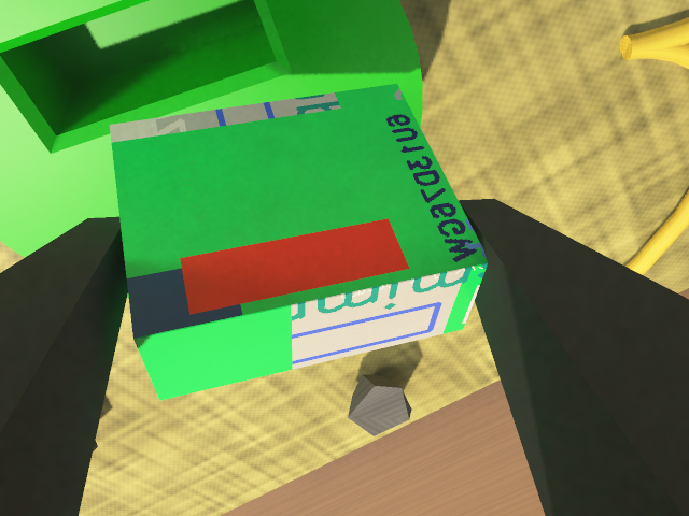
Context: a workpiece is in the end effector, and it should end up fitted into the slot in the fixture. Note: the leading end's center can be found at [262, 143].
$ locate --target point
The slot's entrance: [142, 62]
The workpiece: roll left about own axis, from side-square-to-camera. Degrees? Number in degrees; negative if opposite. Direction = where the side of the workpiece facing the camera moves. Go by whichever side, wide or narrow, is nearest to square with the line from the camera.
-10

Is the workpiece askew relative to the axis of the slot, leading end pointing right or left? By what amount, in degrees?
left, 9°

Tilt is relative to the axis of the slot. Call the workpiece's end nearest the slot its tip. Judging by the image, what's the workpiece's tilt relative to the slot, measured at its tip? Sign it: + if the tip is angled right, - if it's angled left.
-9°

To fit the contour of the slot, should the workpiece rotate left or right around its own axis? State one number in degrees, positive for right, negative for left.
-16

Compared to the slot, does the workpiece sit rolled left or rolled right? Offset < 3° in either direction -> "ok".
right

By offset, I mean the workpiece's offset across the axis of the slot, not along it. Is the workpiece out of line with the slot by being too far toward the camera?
No

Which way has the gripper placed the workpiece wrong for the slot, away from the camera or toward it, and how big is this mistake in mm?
Away from the camera, 1.8 mm.

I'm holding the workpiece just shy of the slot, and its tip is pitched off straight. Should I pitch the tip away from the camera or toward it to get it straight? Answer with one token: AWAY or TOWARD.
AWAY
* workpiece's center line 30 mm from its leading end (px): [311, 303]
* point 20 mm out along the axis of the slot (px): [131, 122]
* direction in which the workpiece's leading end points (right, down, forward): [-0.28, -0.78, 0.56]
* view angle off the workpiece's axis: 44°
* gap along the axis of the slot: 20.8 mm
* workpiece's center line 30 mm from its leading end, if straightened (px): [278, 276]
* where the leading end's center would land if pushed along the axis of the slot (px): [255, 81]
